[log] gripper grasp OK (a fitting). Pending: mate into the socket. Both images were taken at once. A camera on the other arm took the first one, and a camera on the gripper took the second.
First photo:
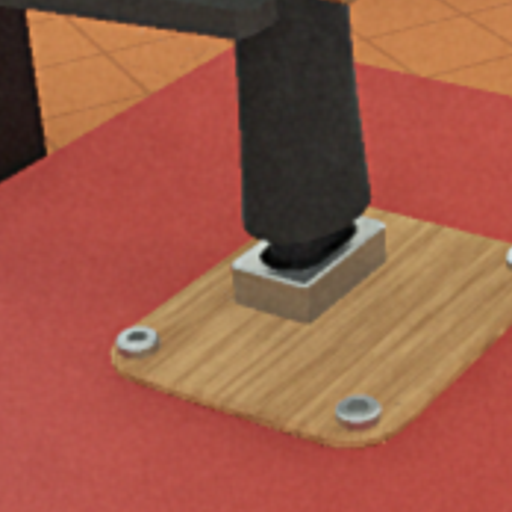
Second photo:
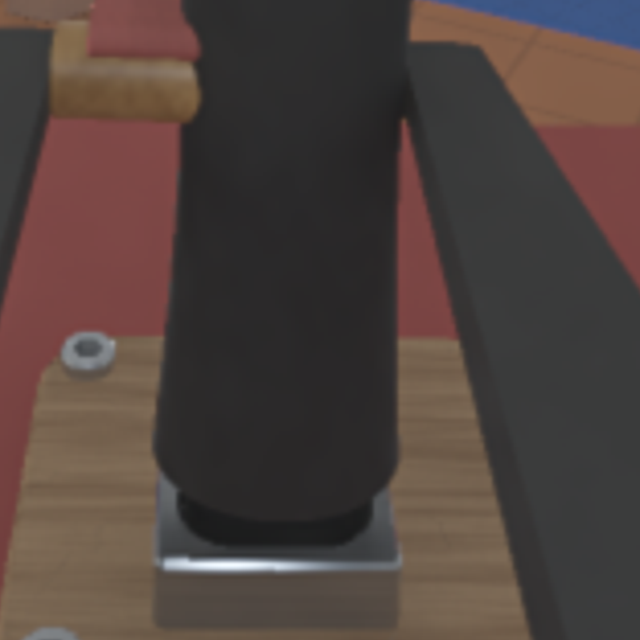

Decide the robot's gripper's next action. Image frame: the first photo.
It's lined up and straight, so push it straight in.
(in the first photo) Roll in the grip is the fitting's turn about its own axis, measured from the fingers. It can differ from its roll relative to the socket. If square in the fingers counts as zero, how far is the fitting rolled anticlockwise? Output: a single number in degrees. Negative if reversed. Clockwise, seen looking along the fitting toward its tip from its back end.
0
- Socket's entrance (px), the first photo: [309, 242]
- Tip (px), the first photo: [310, 240]
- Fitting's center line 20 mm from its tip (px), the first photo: [300, 124]
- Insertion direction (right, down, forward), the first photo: [0.02, 0.88, 0.48]
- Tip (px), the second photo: [272, 498]
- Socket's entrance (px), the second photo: [274, 501]
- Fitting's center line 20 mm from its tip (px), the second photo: [281, 312]
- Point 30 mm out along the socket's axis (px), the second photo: [285, 218]
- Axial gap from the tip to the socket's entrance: 0.02 cm
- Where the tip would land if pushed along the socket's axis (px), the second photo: [272, 500]
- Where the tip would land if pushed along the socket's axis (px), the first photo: [310, 242]
